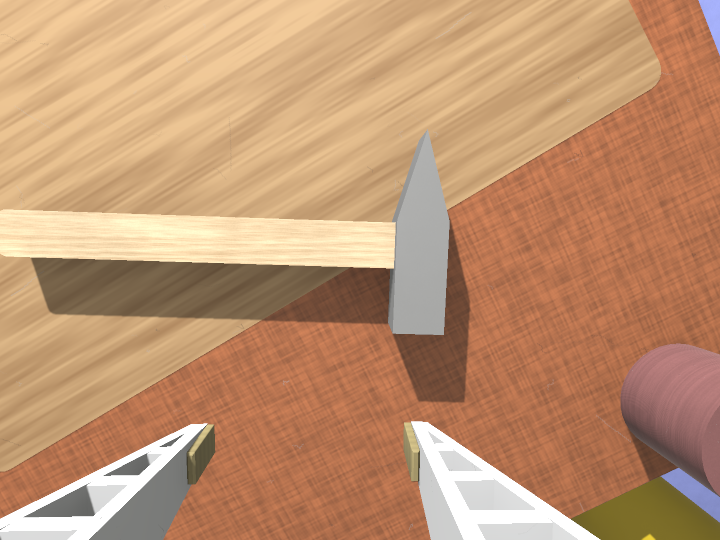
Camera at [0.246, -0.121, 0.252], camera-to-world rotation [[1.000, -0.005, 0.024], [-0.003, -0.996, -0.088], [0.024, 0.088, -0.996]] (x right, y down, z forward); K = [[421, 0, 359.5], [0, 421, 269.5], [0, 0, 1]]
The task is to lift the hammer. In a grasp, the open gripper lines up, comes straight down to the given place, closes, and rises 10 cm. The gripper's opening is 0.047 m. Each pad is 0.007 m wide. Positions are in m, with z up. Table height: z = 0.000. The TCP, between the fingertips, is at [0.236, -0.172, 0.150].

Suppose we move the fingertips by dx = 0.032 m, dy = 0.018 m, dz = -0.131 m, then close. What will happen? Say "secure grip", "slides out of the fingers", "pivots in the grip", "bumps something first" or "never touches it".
bumps something first

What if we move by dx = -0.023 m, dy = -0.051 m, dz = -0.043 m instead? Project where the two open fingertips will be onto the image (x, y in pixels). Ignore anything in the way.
[194, 517] and [325, 515]

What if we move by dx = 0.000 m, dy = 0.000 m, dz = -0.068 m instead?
[267, 357] and [382, 357]
